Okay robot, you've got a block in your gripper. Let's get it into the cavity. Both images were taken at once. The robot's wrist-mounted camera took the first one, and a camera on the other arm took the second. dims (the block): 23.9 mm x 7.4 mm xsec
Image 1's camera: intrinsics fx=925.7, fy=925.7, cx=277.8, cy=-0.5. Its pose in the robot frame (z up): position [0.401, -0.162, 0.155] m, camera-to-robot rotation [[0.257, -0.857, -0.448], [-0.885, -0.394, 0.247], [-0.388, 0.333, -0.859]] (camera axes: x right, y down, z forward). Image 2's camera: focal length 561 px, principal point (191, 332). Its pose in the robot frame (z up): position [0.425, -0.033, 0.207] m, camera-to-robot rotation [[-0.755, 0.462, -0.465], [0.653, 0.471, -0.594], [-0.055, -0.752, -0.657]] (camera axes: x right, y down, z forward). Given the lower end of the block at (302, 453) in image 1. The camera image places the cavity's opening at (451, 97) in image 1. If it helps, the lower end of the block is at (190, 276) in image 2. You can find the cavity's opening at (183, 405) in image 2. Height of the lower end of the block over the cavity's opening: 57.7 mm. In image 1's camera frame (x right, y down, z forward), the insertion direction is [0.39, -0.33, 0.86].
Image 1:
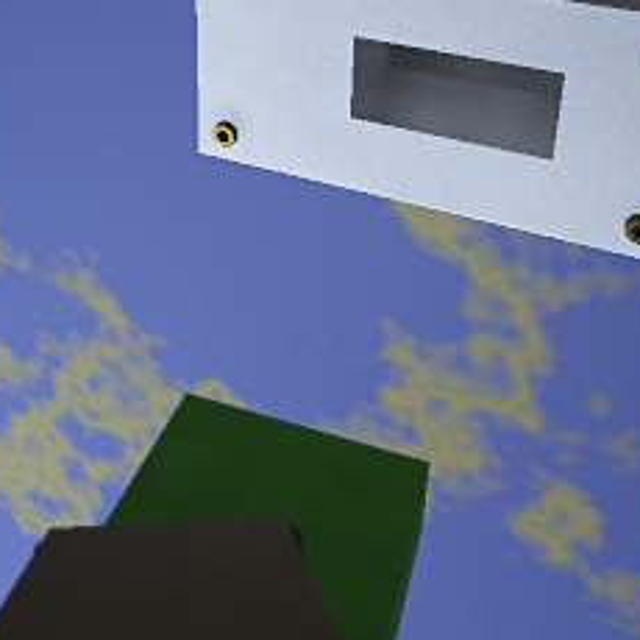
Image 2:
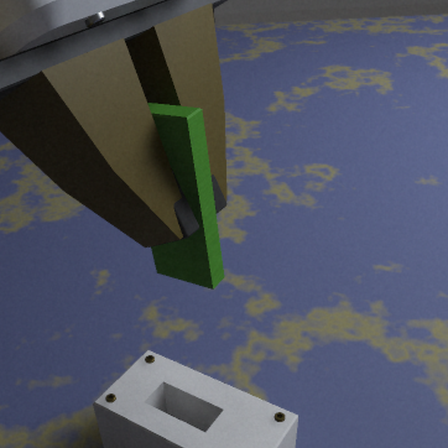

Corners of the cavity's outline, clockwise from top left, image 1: (354, 36), (565, 73), (552, 160), (350, 117)
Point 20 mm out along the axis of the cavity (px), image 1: (415, 164)
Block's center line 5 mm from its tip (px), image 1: (286, 493)
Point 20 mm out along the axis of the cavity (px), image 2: (180, 371)
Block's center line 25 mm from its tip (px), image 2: (178, 214)
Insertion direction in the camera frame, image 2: [0.06, 0.75, 0.66]
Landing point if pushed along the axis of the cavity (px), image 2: (198, 389)
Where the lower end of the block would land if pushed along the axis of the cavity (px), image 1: (444, 161)

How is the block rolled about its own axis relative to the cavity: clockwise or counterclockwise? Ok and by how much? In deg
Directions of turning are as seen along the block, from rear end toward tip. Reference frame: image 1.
0 deg

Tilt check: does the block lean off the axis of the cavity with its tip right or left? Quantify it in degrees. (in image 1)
Left, 2 deg

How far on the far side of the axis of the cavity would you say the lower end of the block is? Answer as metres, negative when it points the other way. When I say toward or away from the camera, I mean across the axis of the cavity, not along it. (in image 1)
0.010

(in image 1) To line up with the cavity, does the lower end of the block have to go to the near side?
Yes
